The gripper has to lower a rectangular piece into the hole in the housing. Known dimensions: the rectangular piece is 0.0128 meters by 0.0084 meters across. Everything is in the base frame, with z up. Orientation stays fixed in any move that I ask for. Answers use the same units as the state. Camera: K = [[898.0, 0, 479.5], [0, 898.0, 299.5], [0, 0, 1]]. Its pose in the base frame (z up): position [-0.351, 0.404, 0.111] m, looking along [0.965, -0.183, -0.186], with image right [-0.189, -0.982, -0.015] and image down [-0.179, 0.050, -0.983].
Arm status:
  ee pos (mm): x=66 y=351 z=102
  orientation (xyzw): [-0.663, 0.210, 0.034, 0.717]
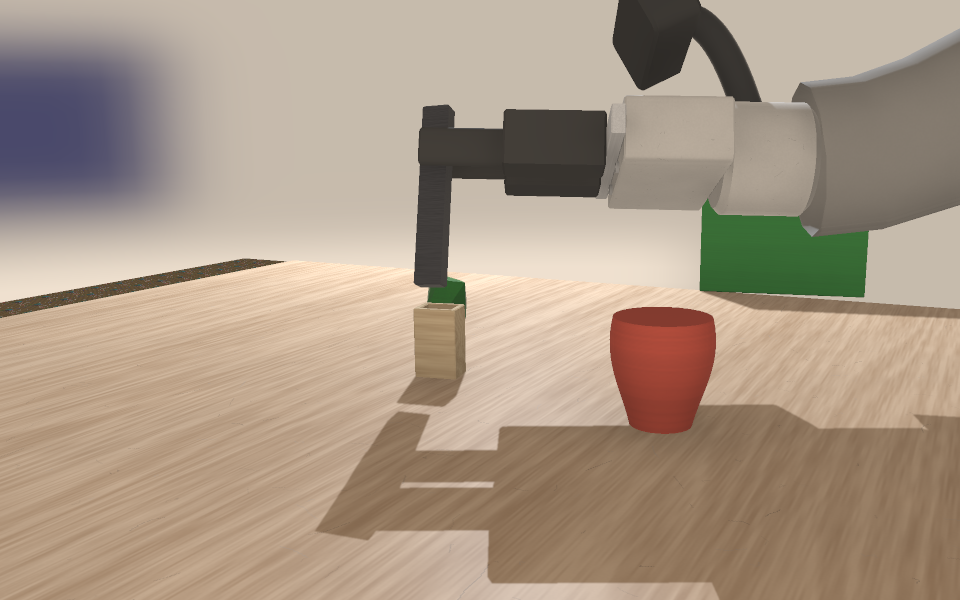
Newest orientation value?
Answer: [-0.663, 0.210, 0.034, 0.717]
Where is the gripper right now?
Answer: x=66 y=351 z=102
